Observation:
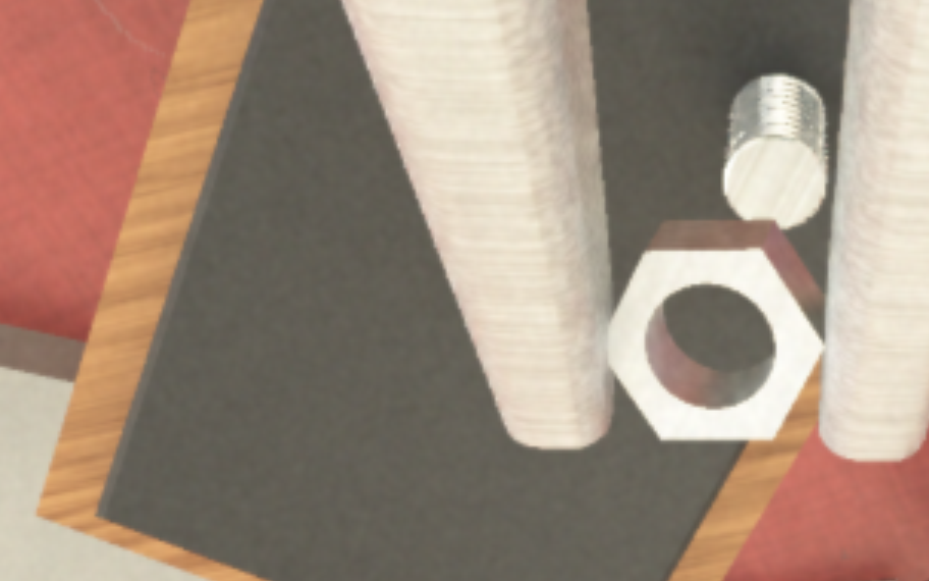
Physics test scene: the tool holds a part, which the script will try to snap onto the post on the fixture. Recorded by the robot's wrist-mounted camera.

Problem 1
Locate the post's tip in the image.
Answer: (774, 184)
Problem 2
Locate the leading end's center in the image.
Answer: (725, 311)
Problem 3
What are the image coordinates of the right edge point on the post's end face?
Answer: (825, 187)
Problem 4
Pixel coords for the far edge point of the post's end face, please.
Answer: (771, 230)
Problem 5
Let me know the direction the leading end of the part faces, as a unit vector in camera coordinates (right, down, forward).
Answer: [0.14, -0.48, 0.87]
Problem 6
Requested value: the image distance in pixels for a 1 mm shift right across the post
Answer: 13.2
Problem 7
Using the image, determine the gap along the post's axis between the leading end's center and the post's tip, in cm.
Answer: 2.01 cm
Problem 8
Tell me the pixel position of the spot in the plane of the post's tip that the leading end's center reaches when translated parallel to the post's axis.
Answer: (735, 181)
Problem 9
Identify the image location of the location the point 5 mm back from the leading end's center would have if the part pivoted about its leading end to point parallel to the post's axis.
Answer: (722, 349)
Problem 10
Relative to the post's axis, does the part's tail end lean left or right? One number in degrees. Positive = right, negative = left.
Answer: -7
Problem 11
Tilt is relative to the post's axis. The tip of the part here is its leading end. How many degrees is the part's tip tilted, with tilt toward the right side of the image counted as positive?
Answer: 7°
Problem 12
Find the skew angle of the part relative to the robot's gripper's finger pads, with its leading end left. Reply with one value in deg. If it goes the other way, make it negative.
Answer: -7
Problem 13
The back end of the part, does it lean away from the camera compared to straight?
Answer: No
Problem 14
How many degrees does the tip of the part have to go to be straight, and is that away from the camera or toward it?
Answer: 9°, toward the camera
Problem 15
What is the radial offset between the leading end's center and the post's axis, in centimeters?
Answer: 0.30 cm
